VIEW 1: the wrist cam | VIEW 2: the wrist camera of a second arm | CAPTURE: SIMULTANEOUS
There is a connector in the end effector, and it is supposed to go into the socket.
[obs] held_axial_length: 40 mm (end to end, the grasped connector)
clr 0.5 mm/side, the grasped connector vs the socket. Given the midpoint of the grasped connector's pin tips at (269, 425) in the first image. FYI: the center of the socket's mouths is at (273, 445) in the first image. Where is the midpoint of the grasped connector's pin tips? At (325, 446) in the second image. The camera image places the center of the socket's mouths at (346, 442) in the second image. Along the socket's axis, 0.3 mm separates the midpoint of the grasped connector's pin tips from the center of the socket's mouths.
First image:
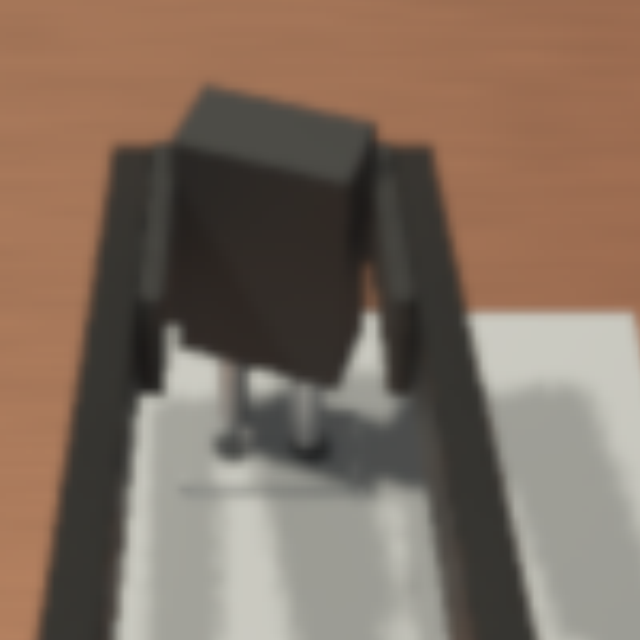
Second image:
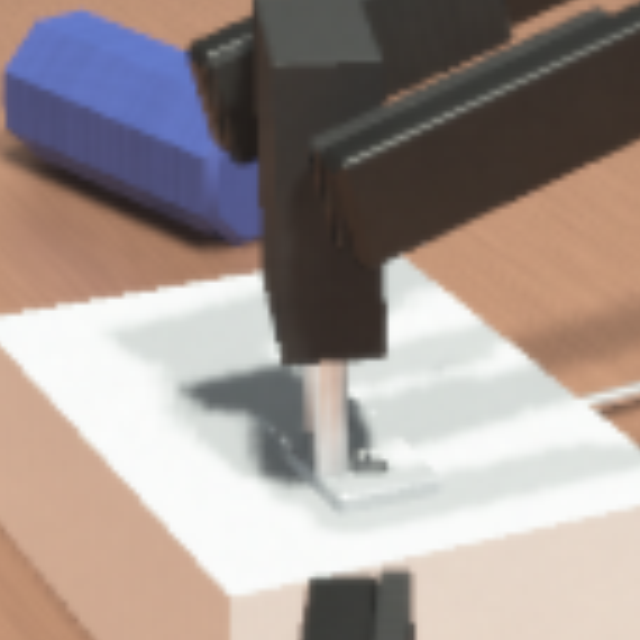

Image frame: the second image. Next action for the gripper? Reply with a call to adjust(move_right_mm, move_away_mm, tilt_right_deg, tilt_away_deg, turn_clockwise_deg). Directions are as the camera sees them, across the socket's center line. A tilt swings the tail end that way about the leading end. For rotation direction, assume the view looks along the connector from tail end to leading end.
adjust(1.9, 1.4, 3, 1, -20)
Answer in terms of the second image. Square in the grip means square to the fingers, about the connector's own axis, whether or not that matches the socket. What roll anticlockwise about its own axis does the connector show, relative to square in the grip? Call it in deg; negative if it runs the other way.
-20
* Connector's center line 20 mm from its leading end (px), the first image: (271, 288)
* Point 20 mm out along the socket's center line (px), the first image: (275, 316)
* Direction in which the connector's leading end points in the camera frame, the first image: [0.00, 0.78, 0.63]
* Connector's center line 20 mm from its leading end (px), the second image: (321, 243)
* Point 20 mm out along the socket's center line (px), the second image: (354, 239)
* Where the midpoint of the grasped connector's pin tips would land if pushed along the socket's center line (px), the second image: (325, 449)
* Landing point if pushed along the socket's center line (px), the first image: (269, 427)
